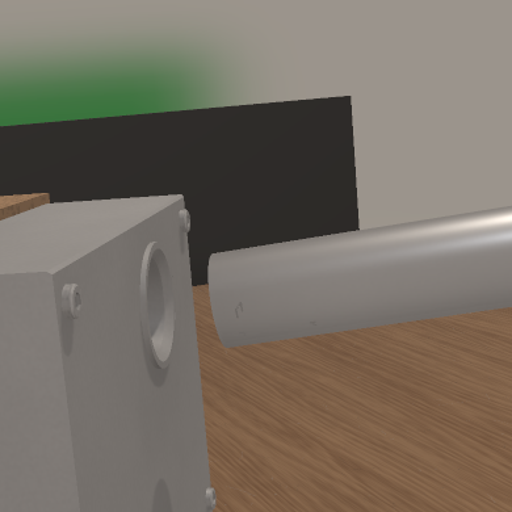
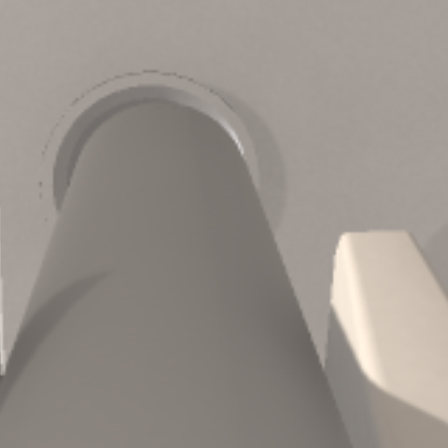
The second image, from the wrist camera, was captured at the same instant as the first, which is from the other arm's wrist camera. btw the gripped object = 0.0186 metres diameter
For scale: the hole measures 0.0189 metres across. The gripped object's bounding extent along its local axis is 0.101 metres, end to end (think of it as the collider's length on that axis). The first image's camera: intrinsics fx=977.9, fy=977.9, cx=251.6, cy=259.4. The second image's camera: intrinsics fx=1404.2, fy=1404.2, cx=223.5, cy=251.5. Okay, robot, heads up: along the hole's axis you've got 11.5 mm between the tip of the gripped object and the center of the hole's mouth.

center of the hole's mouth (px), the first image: (161,304)
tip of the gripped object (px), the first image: (220,300)
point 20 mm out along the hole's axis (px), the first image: (262,299)
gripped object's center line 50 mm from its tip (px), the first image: (479,261)
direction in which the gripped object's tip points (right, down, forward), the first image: [-0.97, 0.15, 0.16]
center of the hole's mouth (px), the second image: (150,182)
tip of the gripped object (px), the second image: (161,190)
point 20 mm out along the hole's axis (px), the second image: (170,216)
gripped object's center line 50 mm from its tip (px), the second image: (163,319)
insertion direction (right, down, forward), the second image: [-0.15, -0.21, 0.97]
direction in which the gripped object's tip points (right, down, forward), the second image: [-0.05, -0.22, 0.97]
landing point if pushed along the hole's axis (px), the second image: (151,172)
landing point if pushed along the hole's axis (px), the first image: (162,303)

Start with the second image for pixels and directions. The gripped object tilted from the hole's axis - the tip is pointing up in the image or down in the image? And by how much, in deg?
up, 1°

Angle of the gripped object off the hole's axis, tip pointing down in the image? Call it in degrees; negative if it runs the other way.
-1

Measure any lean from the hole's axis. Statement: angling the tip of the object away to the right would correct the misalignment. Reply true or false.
false

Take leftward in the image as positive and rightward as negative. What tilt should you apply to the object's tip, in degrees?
6°

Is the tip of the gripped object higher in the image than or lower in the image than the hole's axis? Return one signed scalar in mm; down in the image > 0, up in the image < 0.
-1.1

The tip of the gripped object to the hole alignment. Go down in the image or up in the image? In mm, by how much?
down, 1.1 mm

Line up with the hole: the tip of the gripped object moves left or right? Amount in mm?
0.0 mm
